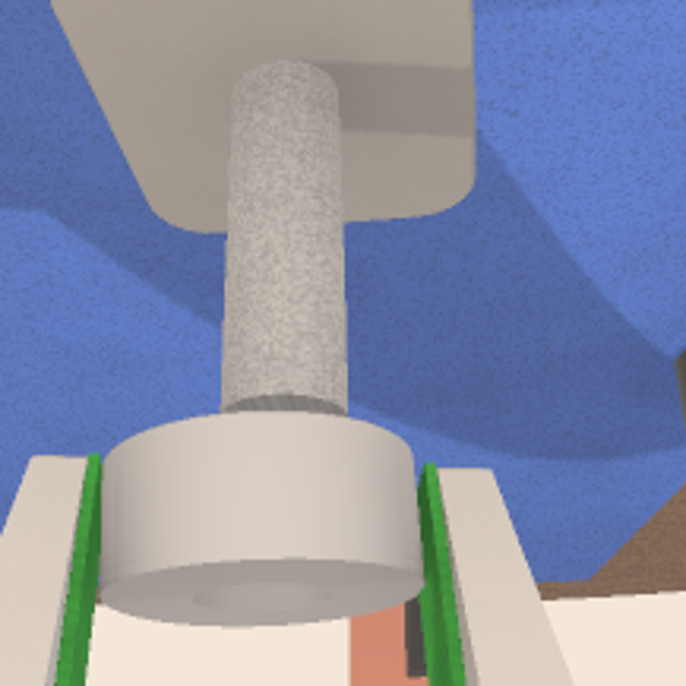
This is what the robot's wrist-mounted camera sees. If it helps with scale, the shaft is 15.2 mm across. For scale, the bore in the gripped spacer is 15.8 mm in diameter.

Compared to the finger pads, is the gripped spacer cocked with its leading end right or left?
Left
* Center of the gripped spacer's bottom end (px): (257, 469)
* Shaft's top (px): (284, 419)
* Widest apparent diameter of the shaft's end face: 128 px
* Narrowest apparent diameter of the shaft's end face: 48 px
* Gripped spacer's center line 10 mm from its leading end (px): (260, 551)
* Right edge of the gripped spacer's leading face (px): (410, 462)
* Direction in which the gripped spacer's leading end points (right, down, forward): [-0.03, -0.89, 0.46]
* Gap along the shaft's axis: 5.9 mm
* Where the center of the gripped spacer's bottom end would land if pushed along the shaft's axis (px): (258, 422)
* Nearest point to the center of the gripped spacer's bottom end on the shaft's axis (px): (283, 466)
